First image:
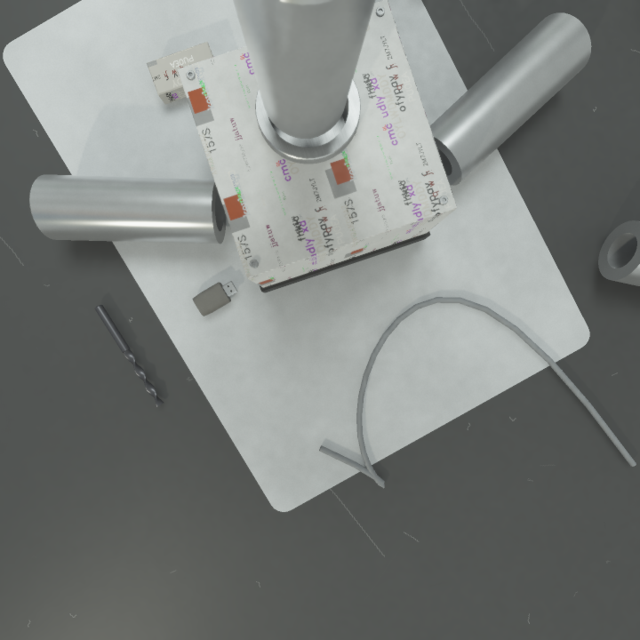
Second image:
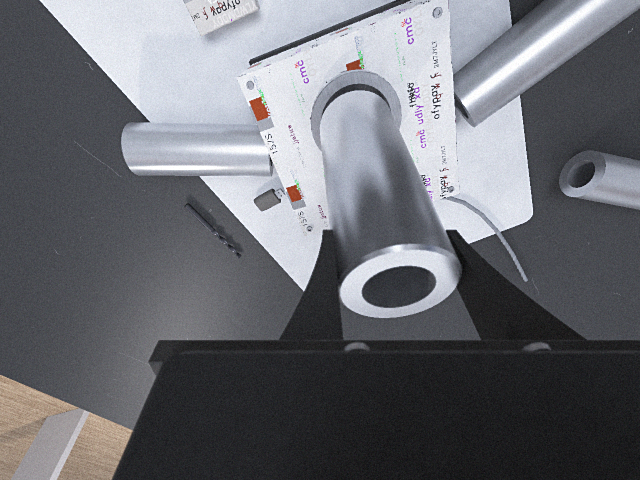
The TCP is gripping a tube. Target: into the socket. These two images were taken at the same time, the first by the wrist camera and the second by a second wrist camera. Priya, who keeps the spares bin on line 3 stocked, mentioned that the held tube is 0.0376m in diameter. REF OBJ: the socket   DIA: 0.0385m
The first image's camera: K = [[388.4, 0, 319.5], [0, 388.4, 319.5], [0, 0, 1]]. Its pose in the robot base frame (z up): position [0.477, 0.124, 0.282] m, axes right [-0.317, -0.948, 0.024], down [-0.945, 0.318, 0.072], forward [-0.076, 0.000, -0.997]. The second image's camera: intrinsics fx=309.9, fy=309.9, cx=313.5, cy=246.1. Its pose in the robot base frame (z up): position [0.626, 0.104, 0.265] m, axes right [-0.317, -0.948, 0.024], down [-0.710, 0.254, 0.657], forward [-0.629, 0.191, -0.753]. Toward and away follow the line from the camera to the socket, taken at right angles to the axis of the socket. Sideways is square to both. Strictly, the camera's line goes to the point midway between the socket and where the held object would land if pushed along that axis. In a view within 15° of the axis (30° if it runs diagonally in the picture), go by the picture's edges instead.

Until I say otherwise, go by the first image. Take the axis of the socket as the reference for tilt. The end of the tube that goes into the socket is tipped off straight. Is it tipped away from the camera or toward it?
away
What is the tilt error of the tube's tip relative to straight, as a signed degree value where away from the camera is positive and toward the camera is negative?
+11.0°
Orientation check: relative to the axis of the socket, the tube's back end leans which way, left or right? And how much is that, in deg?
1.5° right
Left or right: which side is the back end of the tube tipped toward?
Right
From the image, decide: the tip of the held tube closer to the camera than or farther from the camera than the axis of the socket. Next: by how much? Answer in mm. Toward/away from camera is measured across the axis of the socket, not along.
0 mm
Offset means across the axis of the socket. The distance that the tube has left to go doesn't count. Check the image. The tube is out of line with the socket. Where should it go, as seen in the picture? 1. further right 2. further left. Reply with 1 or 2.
1
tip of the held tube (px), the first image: (304, 93)
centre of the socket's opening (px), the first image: (307, 106)
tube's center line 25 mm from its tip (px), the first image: (304, 68)
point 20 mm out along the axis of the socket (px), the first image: (306, 80)
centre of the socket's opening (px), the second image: (355, 122)
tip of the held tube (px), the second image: (355, 127)
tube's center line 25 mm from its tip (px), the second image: (362, 153)
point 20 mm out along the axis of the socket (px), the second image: (360, 134)
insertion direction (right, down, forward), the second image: [0.00, -0.60, 0.80]
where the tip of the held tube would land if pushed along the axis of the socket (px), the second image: (353, 122)
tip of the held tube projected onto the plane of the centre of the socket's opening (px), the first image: (305, 106)
